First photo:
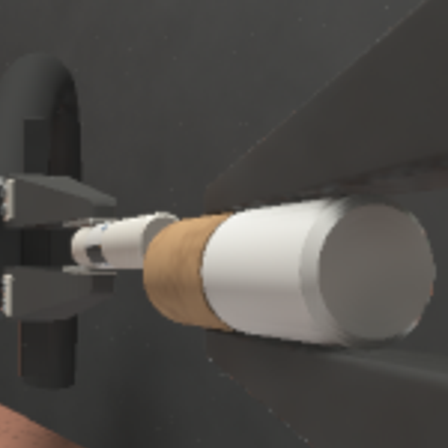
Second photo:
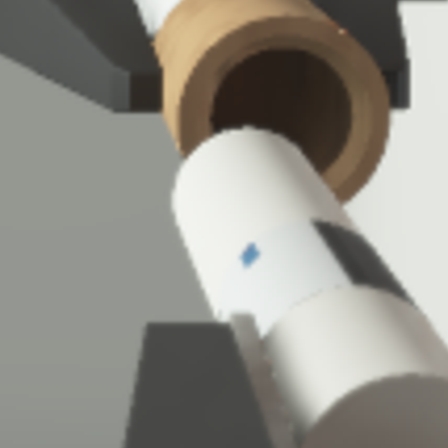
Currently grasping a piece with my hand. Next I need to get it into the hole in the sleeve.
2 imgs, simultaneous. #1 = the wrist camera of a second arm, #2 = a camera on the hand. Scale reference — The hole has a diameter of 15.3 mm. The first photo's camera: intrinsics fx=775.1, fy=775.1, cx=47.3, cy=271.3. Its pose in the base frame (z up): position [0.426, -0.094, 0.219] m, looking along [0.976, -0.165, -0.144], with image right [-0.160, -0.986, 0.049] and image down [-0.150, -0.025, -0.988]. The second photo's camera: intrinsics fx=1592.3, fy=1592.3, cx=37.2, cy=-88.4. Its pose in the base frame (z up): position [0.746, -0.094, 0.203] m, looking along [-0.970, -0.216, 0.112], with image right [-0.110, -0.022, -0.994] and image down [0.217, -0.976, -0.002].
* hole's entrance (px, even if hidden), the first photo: x=191, y=271
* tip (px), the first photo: x=164, y=240
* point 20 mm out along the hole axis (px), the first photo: x=155, y=271
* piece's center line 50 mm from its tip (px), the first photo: x=98, y=247
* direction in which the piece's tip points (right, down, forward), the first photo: [0.26, 0.00, -0.97]
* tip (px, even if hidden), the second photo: x=244, y=195
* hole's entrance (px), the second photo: x=284, y=121
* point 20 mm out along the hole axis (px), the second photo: x=326, y=175
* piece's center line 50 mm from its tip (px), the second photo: x=379, y=434
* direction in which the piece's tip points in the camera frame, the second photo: [-0.04, -0.12, 0.99]
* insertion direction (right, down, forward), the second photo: [-0.04, -0.12, 0.99]
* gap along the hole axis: 19 mm
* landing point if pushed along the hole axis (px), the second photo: x=213, y=141
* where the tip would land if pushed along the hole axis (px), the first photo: x=200, y=237
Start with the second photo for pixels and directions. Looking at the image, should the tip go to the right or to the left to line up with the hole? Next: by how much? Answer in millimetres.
right, 7 mm
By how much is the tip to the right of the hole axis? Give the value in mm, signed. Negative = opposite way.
-7
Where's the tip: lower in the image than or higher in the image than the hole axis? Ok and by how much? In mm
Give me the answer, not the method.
lower, 2 mm
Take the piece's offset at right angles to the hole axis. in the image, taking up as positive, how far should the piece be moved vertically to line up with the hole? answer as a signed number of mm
+2 mm
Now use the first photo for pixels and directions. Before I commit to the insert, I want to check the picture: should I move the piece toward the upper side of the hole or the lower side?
Move it toward the lower side in the picture.
